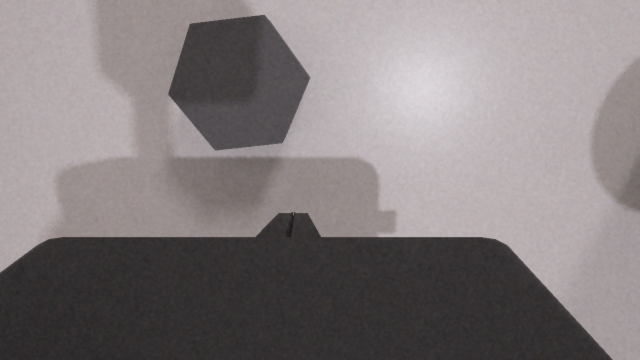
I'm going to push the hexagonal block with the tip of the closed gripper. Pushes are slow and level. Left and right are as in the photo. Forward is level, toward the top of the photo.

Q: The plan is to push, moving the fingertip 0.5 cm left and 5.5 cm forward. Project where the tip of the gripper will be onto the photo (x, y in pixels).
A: (278, 84)

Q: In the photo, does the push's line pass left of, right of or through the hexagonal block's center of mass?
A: Right of it

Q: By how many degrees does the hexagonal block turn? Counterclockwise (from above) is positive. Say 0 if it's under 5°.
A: 18
